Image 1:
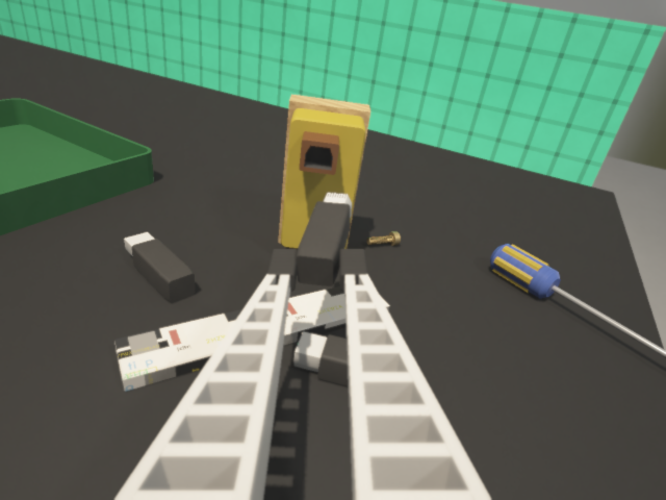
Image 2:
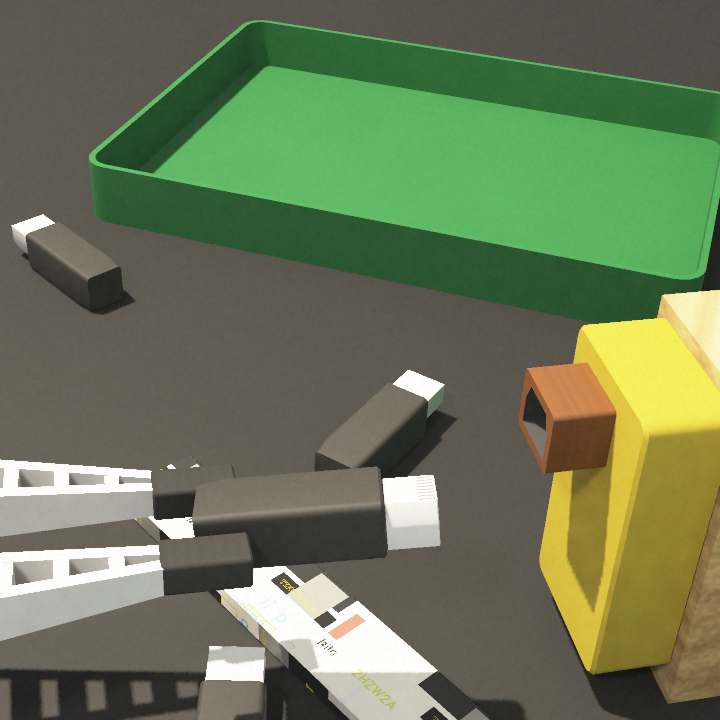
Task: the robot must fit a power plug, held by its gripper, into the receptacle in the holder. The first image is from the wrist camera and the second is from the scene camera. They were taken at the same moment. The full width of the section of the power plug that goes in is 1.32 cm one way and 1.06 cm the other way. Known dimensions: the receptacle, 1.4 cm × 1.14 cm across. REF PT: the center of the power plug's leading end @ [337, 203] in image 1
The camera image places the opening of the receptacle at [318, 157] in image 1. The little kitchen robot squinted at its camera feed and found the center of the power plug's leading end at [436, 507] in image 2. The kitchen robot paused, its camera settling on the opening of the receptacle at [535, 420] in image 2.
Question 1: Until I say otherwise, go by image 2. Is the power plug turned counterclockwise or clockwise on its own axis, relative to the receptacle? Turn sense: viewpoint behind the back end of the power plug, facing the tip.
counterclockwise
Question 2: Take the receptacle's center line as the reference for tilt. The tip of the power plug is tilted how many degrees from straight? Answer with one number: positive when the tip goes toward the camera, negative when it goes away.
+11°
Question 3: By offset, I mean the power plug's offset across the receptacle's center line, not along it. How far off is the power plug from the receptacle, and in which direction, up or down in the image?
16 mm down
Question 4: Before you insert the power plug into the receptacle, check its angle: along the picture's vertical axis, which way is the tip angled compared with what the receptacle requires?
Down
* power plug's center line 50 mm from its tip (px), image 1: [315, 269]
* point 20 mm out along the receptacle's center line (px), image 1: [317, 172]
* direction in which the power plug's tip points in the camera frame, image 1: [0.17, -0.58, 0.79]
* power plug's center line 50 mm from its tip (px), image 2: [205, 525]
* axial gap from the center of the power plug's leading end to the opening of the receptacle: 24 mm
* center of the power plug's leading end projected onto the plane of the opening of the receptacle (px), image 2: [544, 494]
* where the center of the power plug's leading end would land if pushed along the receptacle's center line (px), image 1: [337, 182]
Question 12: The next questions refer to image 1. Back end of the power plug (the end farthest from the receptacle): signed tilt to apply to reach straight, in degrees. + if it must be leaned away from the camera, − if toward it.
-5°
